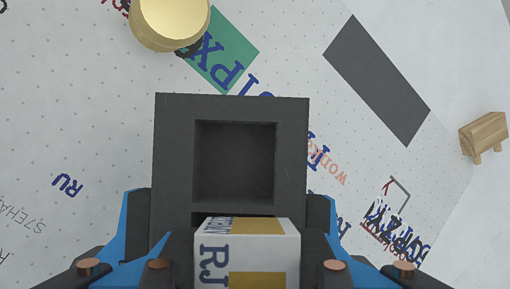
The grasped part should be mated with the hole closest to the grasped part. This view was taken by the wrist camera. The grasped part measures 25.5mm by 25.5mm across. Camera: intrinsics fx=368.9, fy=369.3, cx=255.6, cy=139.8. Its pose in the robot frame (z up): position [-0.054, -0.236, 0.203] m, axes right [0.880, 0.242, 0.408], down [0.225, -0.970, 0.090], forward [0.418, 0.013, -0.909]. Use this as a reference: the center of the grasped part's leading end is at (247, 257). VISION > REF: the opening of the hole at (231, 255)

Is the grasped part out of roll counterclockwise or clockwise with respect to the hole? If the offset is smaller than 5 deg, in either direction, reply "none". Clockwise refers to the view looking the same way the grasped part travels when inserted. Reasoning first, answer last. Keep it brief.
Across its leading end, its midline runs from (208, 257) to (286, 258)
Matched to the hole, that would run from (208, 256) to (286, 259)
So it's rolled about 1° counterclockwise
Answer: none
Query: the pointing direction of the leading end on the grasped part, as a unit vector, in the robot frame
[0.41, -0.06, -0.91]
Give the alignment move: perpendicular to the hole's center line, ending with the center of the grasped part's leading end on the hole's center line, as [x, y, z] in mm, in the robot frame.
[-4.6, -0.8, -2.2]
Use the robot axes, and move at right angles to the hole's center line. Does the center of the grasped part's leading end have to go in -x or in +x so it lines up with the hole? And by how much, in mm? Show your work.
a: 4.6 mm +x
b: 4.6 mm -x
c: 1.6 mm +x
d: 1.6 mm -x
Move right ≈ -5.1 mm, along [0.90, 0.08, 0.42]
Move away from the camera ≈ 0.4 mm, along [0.07, -1.00, 0.03]
x: -5.1 × 0.9 + 0.4 × 0.07 = -4.6 mm
Answer: b
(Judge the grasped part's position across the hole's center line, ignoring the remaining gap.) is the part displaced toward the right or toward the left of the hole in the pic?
toward the right
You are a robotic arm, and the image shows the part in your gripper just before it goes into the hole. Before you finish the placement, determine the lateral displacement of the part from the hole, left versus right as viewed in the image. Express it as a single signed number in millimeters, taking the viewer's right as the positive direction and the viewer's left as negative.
+5.1 mm
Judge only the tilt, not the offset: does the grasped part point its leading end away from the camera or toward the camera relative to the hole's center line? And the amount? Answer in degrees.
Away, 3 deg
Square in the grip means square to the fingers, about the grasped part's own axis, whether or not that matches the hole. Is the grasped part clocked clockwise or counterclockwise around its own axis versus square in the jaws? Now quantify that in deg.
0 deg
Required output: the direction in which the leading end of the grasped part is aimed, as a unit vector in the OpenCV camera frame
[-0.02, 0.07, 1.00]
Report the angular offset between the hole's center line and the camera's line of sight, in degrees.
17 deg
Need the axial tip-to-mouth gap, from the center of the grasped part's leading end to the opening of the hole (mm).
1.1 mm
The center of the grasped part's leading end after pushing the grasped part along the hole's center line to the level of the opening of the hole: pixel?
(247, 256)
